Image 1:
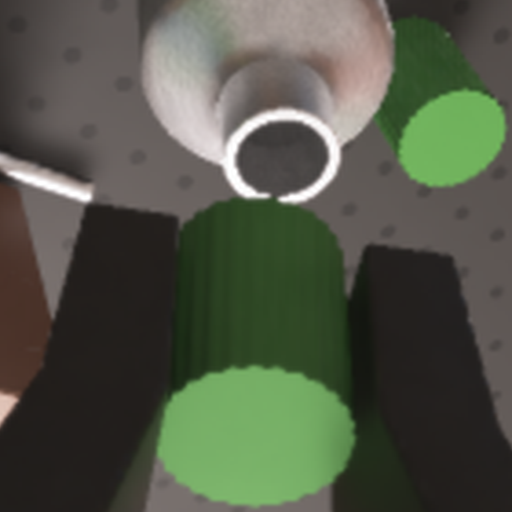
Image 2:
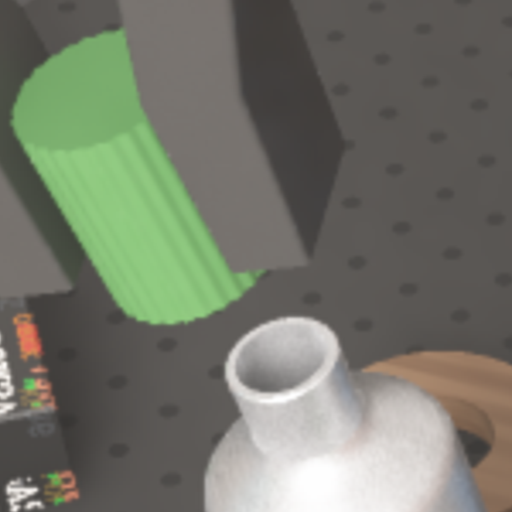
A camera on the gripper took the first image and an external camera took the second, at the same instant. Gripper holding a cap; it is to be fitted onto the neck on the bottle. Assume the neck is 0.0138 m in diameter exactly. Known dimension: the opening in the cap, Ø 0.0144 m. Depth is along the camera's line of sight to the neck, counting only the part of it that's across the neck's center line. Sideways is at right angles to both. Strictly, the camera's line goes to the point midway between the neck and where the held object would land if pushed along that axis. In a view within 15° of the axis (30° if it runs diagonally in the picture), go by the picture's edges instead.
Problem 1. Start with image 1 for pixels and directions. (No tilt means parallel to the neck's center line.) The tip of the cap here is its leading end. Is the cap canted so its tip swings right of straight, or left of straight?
Right
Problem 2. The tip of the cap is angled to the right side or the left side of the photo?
It is angled to the right side.
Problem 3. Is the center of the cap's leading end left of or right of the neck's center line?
left
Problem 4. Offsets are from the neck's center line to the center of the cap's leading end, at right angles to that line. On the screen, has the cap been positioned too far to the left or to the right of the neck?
It has been positioned too far to the left.
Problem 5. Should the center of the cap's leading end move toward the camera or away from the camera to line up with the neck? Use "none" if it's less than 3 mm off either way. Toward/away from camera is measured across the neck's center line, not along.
none
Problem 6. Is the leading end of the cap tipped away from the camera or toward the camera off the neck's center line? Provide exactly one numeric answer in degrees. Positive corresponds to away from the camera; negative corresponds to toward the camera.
2
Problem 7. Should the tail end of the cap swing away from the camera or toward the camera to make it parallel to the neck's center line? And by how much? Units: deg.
away, 2°
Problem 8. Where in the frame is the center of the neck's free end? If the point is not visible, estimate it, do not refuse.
[282, 159]
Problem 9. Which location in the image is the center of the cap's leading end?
[255, 266]
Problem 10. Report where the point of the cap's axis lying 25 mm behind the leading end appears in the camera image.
[254, 433]
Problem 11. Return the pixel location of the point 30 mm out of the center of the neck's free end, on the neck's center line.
[308, 335]
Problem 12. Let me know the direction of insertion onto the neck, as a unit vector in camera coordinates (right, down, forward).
[-0.08, -0.70, 0.71]
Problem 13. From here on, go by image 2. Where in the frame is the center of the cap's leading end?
[193, 263]
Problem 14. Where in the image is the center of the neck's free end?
[281, 357]
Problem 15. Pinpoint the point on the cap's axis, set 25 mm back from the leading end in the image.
[99, 95]
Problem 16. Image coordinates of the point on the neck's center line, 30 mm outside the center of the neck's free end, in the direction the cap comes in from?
[197, 168]
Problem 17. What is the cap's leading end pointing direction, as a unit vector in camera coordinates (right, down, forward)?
[0.23, 0.60, 0.76]
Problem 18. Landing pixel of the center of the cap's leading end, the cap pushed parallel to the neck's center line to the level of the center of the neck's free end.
[243, 370]
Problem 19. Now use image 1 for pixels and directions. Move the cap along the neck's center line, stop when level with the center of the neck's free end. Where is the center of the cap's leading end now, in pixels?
[243, 168]
